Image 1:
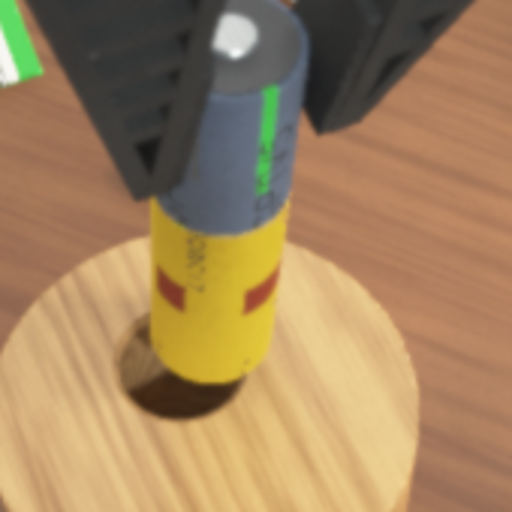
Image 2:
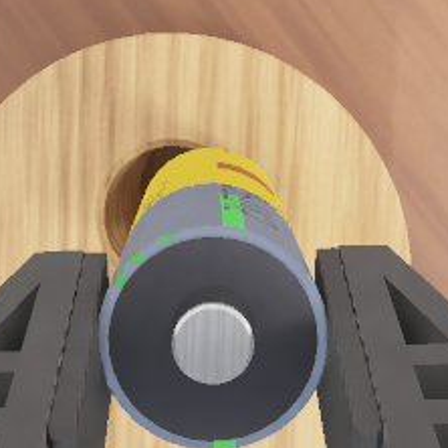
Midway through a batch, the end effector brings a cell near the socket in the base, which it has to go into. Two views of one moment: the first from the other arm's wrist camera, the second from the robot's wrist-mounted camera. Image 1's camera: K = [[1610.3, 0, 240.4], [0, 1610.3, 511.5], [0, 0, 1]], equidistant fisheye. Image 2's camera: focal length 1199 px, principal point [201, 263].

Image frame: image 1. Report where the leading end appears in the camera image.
[211, 331]
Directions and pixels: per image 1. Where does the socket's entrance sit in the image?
[180, 362]
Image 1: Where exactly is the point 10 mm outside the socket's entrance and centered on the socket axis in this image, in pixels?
[176, 327]
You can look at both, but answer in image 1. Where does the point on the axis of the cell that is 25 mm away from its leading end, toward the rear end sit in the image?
[217, 236]
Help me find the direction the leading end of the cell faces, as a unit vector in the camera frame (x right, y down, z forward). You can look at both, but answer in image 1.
[-0.05, 0.43, 0.90]
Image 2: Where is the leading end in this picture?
[210, 217]
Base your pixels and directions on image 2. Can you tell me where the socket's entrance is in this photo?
[172, 217]
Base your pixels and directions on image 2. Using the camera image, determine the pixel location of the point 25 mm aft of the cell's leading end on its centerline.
[211, 250]
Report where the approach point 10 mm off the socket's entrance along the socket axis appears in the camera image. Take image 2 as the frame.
[164, 226]
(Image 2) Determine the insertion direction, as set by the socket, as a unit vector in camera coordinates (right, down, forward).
[0.08, -0.16, 0.98]
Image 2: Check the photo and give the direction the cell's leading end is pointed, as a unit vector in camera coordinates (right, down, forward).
[0.00, -0.19, 0.98]
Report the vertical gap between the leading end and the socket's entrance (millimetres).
4.1
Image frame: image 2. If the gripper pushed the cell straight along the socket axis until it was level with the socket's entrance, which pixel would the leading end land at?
[212, 213]
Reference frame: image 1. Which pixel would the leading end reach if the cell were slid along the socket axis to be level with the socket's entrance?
[212, 345]
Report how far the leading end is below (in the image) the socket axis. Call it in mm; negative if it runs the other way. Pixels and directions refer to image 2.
-0.5
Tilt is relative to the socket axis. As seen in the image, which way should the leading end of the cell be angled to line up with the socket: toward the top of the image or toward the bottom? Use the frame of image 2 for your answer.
bottom
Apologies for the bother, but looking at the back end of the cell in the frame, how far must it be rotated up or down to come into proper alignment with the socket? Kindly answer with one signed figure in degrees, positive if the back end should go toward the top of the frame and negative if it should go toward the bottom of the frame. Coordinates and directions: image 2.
+2°
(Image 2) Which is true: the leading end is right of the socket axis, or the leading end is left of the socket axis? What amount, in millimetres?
5.5 mm right
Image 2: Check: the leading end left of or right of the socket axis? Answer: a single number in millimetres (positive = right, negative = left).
5.5
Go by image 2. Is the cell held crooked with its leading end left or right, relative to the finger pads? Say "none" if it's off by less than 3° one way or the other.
none
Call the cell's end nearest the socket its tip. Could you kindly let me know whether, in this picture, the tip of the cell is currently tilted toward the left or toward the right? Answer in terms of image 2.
The tip is tilted toward the left.
